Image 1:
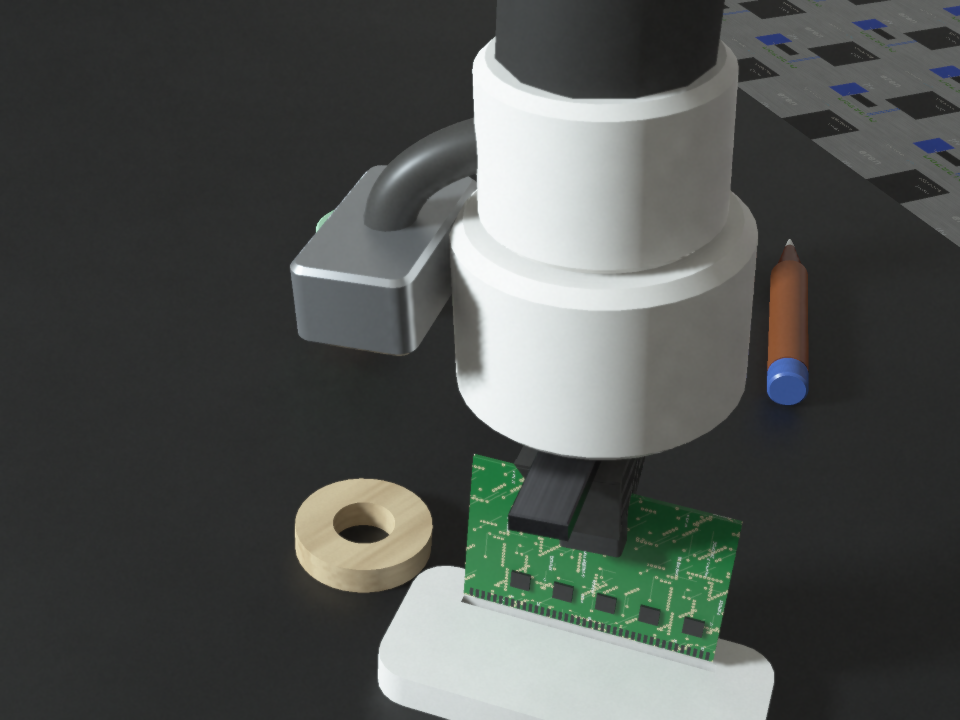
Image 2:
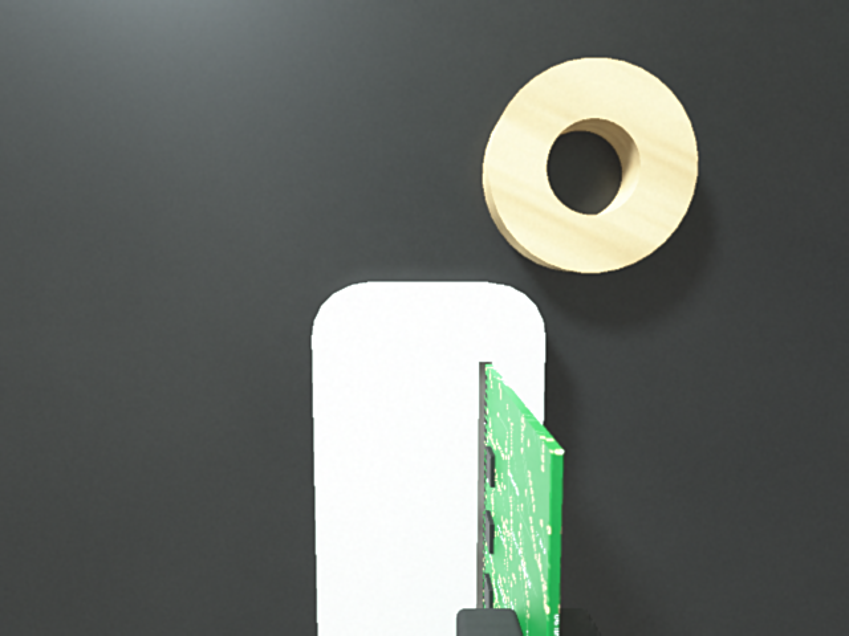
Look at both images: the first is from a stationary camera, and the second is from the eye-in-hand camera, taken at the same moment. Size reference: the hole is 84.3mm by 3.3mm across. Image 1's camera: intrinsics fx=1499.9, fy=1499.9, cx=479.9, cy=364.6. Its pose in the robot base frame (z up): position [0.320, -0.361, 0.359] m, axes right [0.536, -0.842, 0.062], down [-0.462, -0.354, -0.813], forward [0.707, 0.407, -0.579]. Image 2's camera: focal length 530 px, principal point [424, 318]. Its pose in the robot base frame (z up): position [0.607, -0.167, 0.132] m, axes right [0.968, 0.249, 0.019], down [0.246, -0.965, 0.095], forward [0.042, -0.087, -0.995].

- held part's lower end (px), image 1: [586, 626]
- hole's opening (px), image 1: [586, 633]
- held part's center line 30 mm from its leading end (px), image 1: [595, 556]
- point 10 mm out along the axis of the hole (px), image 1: [589, 610]
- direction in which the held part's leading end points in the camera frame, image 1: [-0.06, 0.81, 0.58]
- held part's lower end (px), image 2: [486, 539]
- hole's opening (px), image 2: [483, 536]
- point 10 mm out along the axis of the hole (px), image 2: [489, 559]
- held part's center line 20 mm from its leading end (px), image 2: [500, 591]
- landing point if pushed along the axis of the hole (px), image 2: [485, 534]
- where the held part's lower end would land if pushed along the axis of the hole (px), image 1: [585, 631]
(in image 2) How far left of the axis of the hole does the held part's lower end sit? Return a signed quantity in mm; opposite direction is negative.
-0.6
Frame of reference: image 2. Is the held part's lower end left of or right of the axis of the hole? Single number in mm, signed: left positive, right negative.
-0.6
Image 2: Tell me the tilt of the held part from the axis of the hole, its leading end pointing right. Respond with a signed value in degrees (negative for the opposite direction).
0
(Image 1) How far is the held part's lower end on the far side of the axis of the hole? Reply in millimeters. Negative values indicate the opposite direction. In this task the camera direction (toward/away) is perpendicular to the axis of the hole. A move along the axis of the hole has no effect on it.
0.5
